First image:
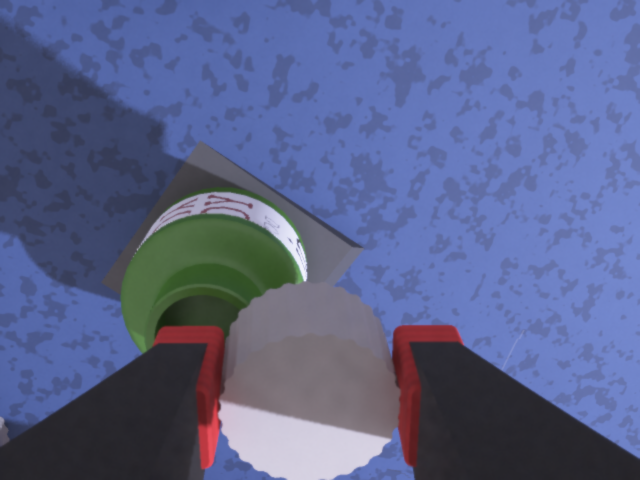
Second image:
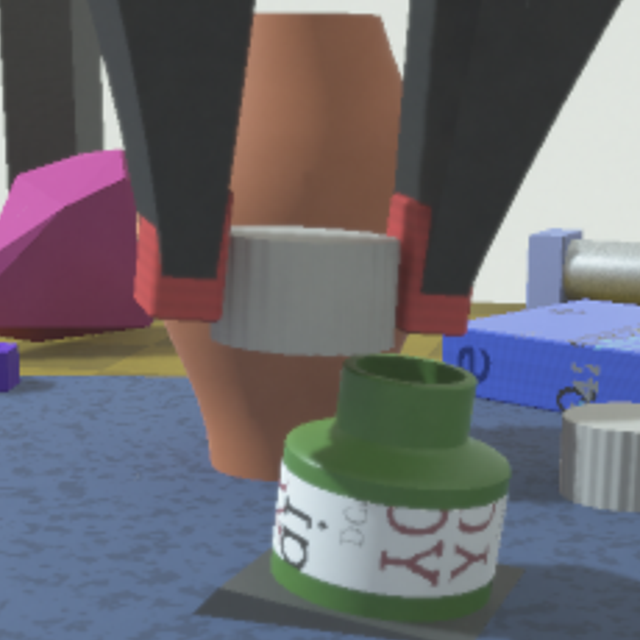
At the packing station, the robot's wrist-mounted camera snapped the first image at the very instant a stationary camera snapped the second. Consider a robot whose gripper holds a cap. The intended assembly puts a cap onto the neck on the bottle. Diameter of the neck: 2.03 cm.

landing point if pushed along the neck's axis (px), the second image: (299, 362)
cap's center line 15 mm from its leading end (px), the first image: (310, 410)
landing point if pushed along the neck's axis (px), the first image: (306, 343)

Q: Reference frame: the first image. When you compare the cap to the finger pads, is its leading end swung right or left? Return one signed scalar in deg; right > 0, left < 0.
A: -2.7
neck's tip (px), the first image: (204, 339)
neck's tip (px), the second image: (410, 369)
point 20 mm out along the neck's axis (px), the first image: (184, 407)
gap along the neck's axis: 3 mm
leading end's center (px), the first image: (306, 352)

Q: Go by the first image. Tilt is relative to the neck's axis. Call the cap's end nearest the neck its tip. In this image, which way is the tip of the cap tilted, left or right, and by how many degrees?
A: Left, 3.3 degrees

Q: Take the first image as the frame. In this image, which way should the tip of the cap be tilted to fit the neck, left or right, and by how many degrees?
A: Right, 3.3 degrees

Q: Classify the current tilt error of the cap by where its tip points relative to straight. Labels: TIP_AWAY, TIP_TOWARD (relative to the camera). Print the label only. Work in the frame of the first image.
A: TIP_TOWARD

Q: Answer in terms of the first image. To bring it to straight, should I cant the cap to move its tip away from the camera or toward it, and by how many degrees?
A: Tip away from the camera, 4.1°
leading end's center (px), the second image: (301, 340)
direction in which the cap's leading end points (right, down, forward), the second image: [-0.05, 0.96, 0.26]
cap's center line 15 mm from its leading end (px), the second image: (306, 235)

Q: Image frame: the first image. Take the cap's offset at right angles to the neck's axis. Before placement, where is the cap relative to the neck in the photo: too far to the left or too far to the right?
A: It's too far to the right.

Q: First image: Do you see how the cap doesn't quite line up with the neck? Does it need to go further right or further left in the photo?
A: It needs to go further left.

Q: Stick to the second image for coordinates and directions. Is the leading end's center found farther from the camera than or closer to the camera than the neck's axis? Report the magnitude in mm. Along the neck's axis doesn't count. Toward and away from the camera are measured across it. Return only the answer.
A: closer, 5 mm

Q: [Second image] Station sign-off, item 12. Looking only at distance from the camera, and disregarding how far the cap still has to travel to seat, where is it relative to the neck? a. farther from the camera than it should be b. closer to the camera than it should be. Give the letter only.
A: b
